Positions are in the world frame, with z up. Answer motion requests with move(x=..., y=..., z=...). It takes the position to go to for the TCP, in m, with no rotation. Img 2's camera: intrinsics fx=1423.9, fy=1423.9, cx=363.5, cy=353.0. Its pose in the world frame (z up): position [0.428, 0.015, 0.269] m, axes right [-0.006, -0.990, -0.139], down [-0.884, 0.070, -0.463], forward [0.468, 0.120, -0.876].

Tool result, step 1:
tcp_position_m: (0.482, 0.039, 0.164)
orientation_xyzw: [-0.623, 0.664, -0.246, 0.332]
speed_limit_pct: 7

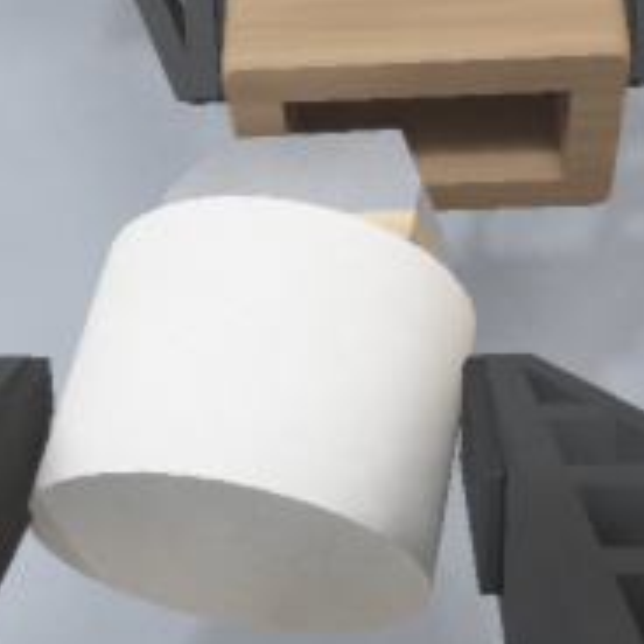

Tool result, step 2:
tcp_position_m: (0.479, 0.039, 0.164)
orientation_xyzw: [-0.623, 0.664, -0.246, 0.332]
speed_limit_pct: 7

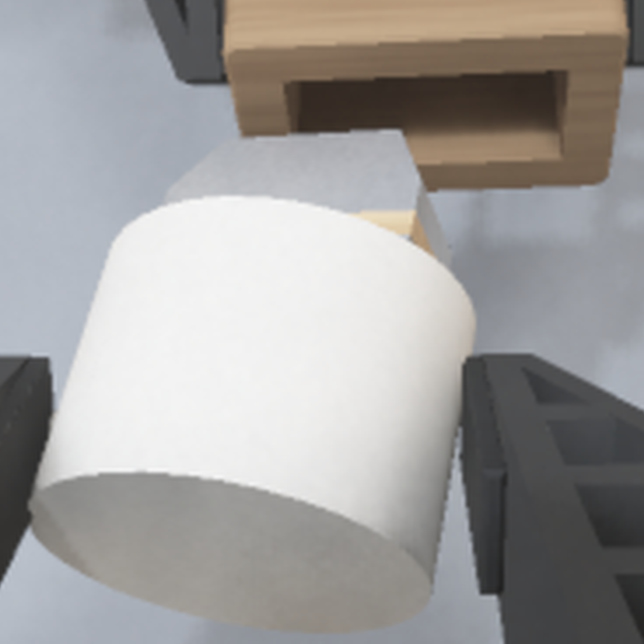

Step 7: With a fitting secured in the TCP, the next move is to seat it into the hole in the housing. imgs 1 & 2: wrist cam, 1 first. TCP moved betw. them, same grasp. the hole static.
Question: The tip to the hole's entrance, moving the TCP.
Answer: move(x=0.483, y=0.030, z=0.163)
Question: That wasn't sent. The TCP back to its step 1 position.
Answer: move(x=0.482, y=0.039, z=0.164)
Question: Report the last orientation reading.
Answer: [-0.623, 0.664, -0.246, 0.332]
